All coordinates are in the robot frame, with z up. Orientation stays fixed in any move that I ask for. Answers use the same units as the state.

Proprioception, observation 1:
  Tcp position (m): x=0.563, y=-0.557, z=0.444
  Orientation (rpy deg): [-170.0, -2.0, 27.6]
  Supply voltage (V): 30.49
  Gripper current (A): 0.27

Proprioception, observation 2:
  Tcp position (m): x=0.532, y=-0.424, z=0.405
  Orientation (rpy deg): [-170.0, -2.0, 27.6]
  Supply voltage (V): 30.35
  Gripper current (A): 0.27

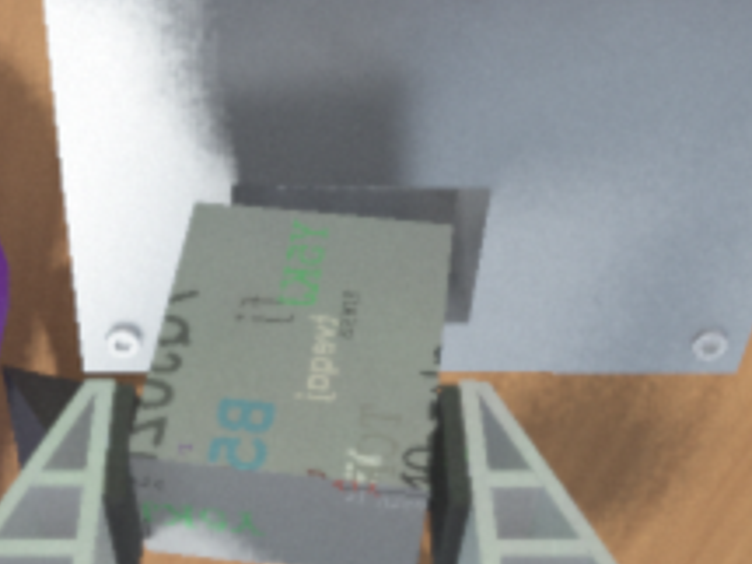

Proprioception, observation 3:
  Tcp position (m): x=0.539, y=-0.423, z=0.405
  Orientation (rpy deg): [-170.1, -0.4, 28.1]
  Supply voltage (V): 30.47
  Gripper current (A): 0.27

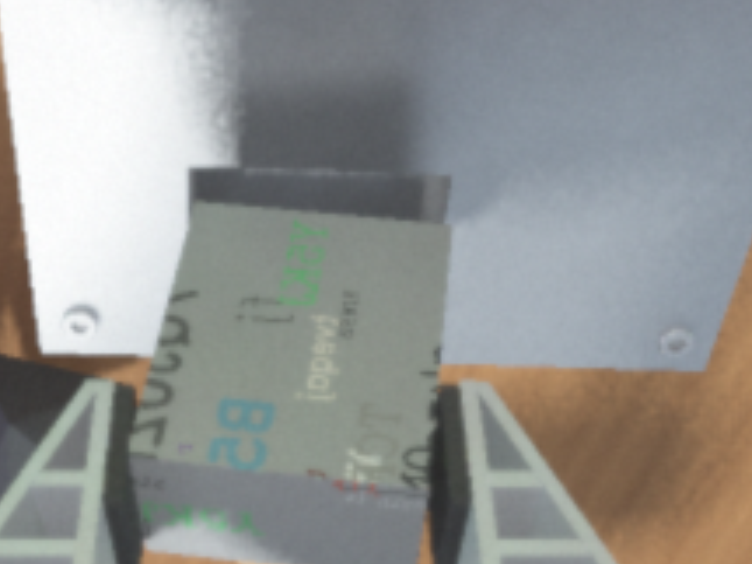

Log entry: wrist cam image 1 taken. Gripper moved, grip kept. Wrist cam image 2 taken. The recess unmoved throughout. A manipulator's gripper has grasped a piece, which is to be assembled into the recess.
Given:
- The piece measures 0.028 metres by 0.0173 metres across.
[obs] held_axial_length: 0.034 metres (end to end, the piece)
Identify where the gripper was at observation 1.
x=0.563, y=-0.557, z=0.444

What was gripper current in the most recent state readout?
0.27 A

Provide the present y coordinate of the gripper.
-0.423 m

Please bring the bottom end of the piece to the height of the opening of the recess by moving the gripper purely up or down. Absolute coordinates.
x=0.539, y=-0.423, z=0.392

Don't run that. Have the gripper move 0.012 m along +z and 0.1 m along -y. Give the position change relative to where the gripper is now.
x=0.000, y=-0.100, z=0.012
